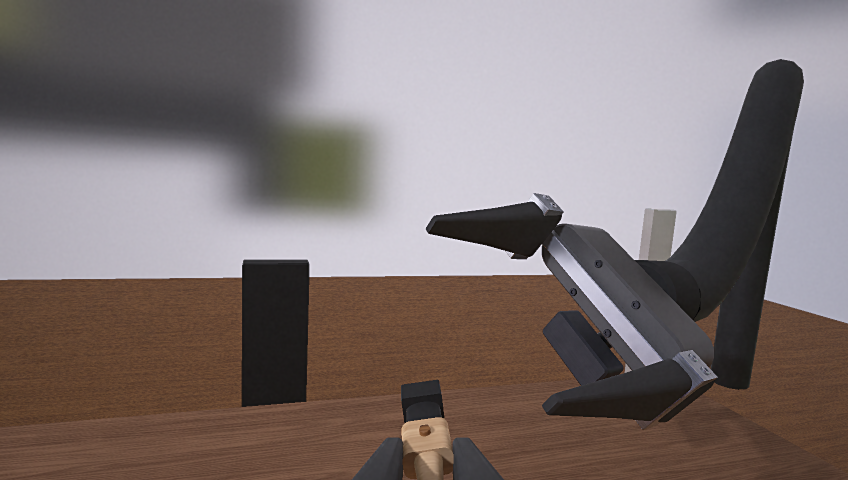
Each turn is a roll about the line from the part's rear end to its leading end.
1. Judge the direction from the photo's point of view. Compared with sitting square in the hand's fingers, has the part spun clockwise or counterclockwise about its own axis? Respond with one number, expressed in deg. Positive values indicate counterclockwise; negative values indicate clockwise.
+7
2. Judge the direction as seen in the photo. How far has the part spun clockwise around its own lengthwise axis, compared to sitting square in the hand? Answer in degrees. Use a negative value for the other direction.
-7
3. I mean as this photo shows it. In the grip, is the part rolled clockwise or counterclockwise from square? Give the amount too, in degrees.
Counterclockwise, 7 degrees
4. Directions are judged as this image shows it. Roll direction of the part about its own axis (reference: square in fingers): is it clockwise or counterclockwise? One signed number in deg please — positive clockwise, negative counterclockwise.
-7
